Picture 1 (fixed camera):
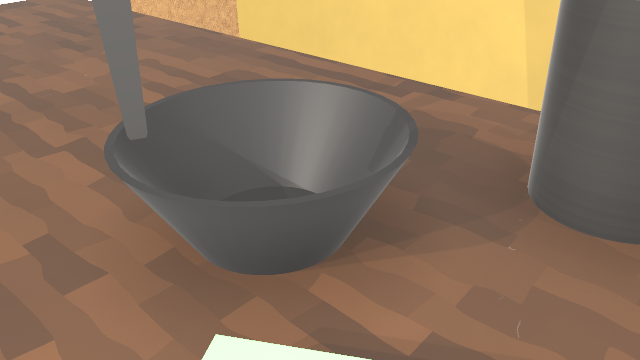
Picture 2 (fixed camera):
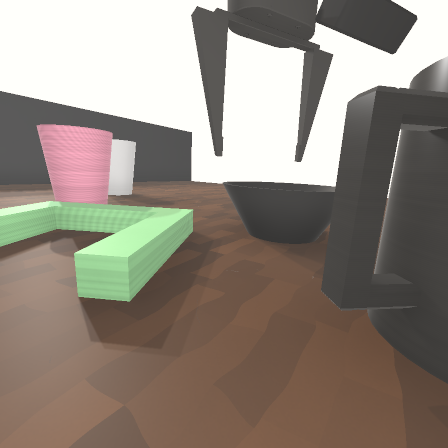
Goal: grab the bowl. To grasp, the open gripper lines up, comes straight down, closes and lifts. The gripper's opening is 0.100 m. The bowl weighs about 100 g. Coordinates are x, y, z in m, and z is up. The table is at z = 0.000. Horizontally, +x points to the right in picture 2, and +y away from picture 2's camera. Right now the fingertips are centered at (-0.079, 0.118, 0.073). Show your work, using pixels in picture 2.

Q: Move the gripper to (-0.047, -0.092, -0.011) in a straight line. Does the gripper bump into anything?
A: Path of the gripper's tip: (261, 159) to (419, 383)
Height above the table: 0.073 m to -0.011 m
After 0.099 m, a finger hits the bowl at (342, 202).
Answer: Yes
